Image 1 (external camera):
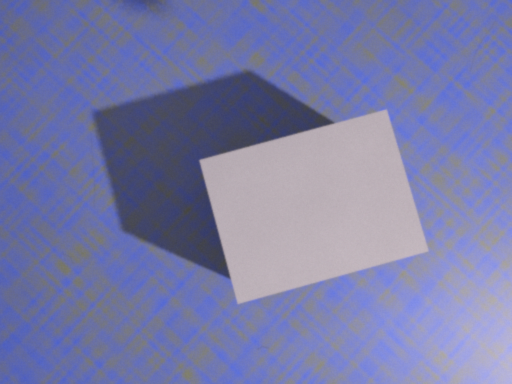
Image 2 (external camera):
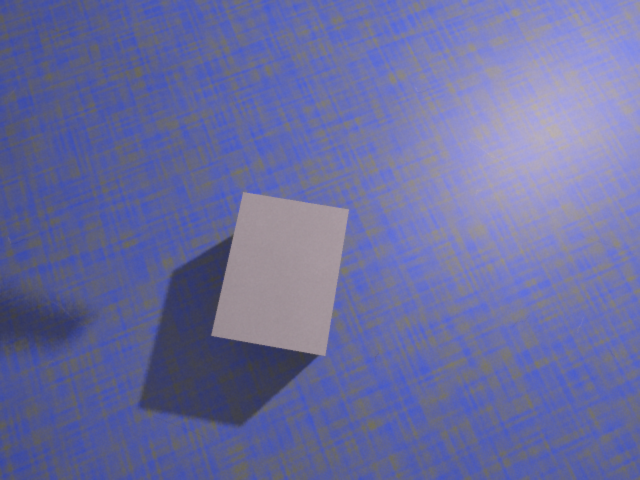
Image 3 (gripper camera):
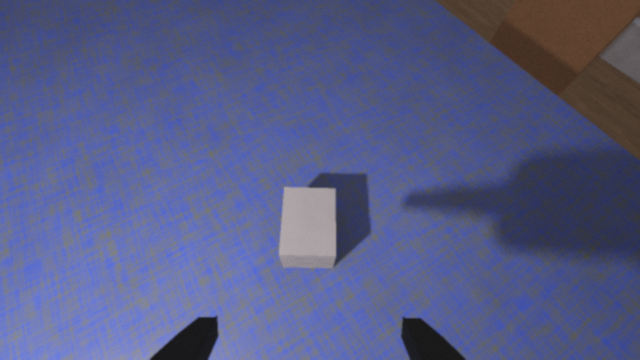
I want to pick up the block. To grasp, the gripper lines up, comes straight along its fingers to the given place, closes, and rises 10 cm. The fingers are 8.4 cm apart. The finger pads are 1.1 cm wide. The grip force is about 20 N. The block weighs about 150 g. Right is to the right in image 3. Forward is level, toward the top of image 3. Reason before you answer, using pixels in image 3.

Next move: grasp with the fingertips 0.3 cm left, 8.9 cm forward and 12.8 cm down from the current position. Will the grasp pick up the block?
Open fingertips: (265, 230) and (351, 231)
Their height above the table: 3.4 cm
Way in: clear.
The fingers overlap it by 2.4 cm from their tips.
Width at the pads: 5.0 cm
Once gripped, the pads press on it head-on.
Weight: about 150 g
Center of mass: (308, 228)
The pads can hold that.
Answer: Yes
